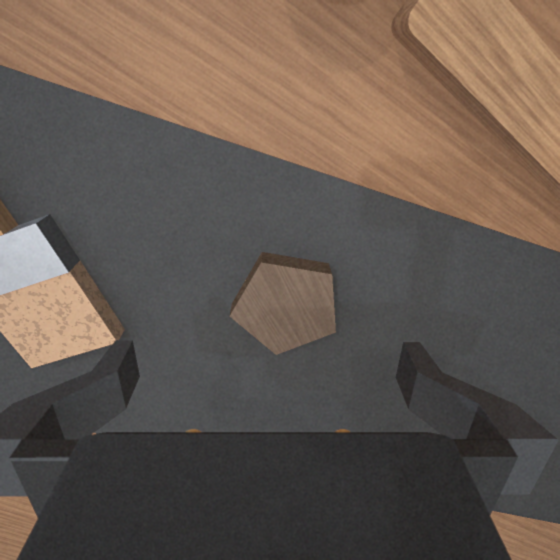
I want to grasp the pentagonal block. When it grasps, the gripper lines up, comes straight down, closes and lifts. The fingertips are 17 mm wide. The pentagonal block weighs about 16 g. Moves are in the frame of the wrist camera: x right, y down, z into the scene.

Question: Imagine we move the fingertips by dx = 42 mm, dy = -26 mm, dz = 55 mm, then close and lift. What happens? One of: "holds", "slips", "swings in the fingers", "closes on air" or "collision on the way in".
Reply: collision on the way in

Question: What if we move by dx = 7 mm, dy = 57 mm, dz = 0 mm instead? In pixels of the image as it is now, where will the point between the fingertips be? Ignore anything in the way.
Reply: (289, 518)

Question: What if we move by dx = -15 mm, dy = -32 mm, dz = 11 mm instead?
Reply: (231, 271)
